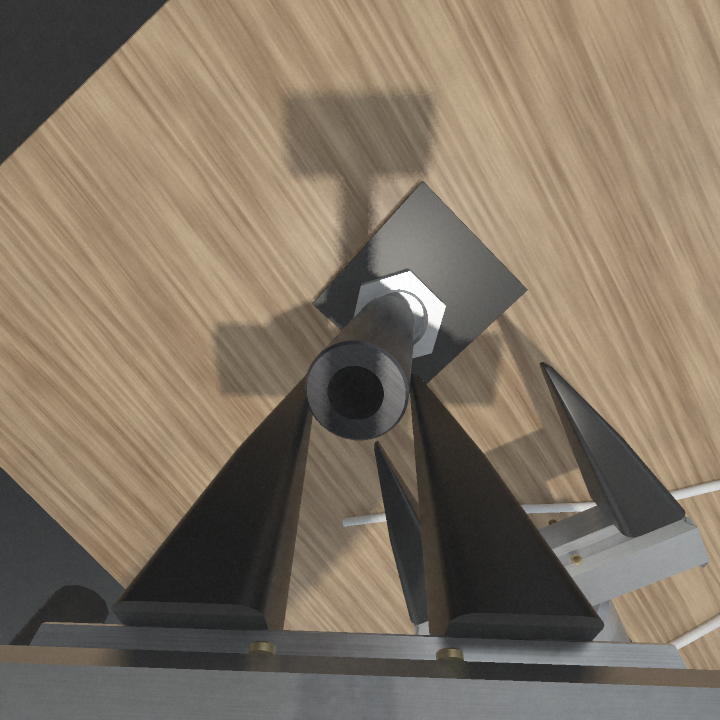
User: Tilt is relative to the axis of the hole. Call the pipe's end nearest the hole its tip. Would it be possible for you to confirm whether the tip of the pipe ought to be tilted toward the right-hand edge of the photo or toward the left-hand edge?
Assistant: It ought to be tilted toward the left-hand edge.

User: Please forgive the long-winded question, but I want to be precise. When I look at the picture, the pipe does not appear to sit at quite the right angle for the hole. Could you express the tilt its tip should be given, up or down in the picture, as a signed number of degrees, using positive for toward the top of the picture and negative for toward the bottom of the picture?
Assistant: +2°

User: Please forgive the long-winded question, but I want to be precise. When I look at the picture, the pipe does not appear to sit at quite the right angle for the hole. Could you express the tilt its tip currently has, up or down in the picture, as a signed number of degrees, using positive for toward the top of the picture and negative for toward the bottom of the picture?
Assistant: -2°

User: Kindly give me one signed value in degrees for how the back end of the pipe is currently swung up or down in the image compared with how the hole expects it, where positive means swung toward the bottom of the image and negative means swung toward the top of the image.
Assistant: -2°

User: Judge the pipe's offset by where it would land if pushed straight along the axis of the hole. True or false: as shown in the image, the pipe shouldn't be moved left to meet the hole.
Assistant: True

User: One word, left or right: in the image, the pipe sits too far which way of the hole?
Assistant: left
